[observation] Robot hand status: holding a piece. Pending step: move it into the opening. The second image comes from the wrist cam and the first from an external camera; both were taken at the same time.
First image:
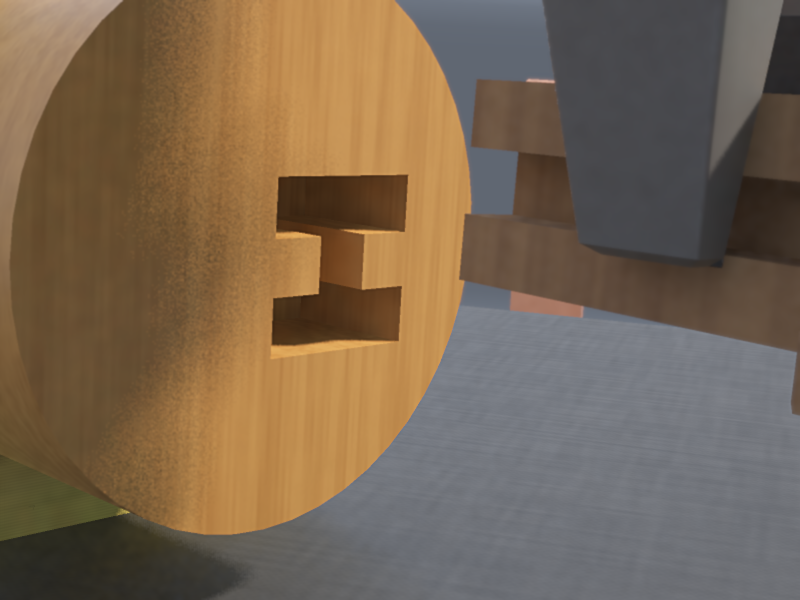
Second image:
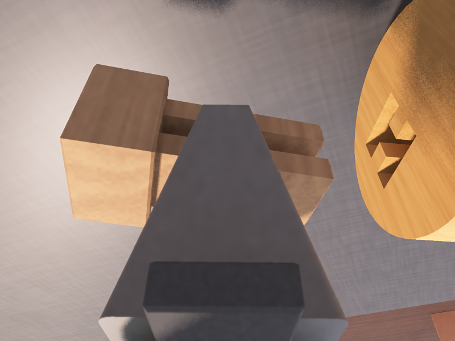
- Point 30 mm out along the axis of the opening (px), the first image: [473, 289]

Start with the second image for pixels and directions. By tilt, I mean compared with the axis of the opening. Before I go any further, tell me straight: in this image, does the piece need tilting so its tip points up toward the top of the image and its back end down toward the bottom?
Yes

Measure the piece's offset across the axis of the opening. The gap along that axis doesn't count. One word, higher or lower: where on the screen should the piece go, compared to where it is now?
higher

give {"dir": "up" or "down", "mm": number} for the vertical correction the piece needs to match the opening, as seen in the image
{"dir": "up", "mm": 17}
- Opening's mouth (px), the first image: [341, 263]
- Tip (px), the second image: [314, 176]

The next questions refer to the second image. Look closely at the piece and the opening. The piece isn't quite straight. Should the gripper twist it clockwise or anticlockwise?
anticlockwise
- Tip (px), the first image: [532, 182]
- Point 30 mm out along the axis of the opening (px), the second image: [320, 134]
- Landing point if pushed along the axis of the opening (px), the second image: [391, 182]
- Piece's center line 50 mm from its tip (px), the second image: [193, 157]
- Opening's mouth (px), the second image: [387, 140]
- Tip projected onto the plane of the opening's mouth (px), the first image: [382, 164]

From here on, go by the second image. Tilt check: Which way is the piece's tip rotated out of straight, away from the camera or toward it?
The tip is rotated 4° away from the camera.

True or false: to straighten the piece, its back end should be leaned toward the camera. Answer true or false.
false
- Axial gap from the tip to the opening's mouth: 33 mm
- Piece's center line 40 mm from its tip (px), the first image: [745, 209]
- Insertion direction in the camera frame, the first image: [-0.71, -0.15, 0.69]

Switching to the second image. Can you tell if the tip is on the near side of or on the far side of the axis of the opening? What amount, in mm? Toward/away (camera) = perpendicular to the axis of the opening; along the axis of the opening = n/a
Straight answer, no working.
Near side, 7 mm

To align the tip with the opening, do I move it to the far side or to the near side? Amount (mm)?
Far side, 7 mm
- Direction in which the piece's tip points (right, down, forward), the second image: [0.98, 0.14, 0.15]

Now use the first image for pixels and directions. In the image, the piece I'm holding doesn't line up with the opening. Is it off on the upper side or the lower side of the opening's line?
upper

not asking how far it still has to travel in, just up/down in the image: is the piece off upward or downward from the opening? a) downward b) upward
b

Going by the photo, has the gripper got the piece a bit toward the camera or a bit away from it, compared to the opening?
A bit away from the camera, 6 mm.

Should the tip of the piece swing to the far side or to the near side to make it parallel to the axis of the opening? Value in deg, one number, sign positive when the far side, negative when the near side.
-6

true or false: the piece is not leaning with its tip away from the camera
false
